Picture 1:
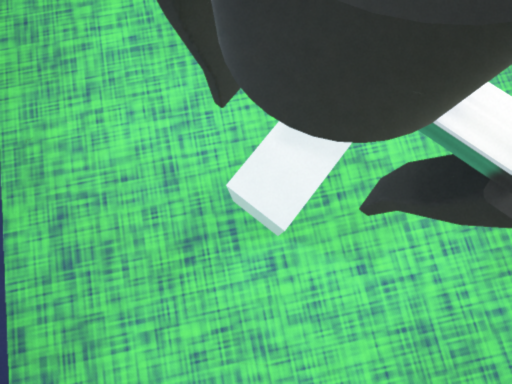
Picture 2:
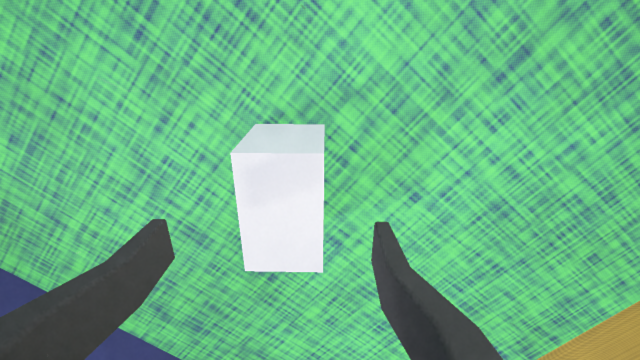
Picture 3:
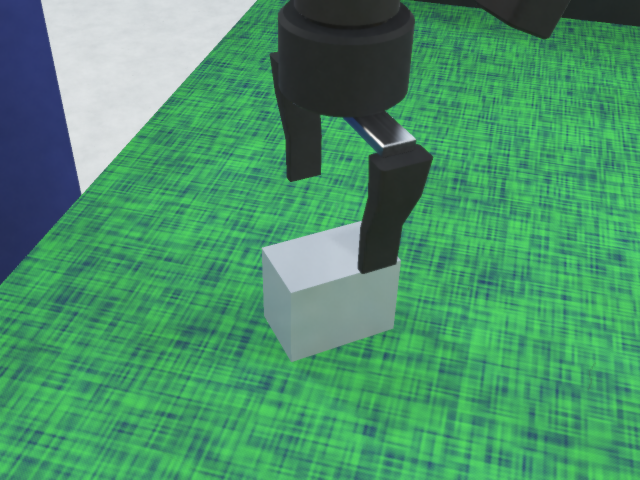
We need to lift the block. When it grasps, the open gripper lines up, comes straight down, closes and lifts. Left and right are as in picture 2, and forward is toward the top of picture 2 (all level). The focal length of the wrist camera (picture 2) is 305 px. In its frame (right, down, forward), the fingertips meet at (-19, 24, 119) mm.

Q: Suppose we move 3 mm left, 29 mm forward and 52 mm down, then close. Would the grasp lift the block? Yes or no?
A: Yes

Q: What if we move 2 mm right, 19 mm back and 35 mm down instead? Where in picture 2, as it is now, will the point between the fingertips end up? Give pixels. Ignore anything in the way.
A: (288, 230)

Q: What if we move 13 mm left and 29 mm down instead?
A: (254, 205)

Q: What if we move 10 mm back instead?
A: (272, 262)

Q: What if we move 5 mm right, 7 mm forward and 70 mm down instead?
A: (297, 160)
